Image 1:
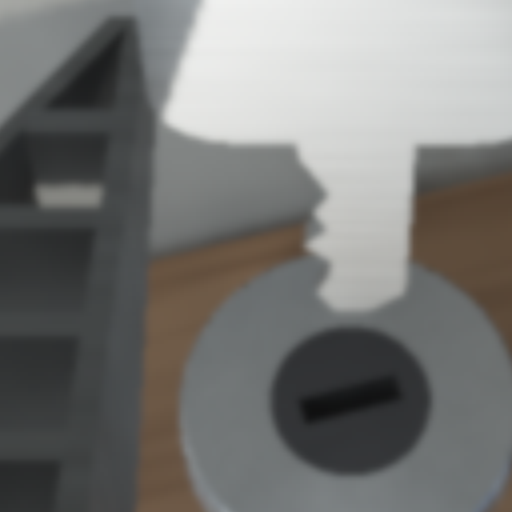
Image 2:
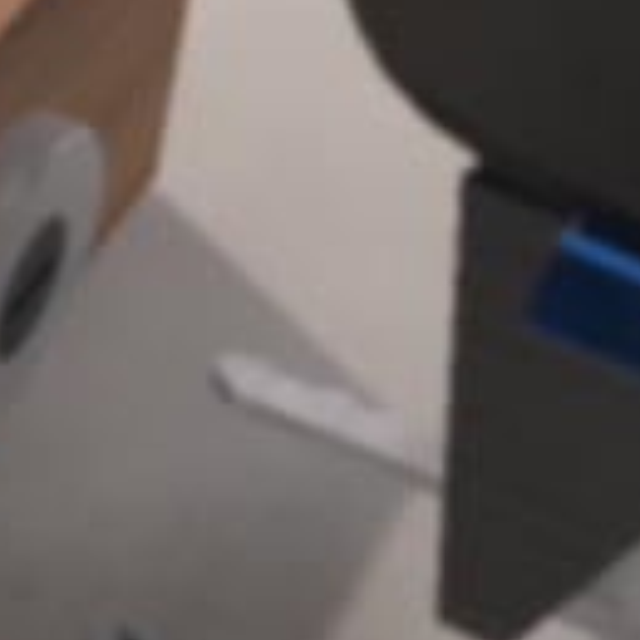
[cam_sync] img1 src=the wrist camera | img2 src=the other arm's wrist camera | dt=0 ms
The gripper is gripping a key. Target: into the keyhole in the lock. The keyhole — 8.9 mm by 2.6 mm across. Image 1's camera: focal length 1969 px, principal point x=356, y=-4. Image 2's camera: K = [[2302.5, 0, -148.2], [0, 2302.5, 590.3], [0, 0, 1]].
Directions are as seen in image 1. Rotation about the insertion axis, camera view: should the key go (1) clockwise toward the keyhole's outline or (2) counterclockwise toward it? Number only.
2
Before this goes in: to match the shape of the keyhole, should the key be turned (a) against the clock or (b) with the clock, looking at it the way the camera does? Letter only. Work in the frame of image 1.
a
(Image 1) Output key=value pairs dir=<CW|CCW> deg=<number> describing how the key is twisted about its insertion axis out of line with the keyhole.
dir=CW deg=16
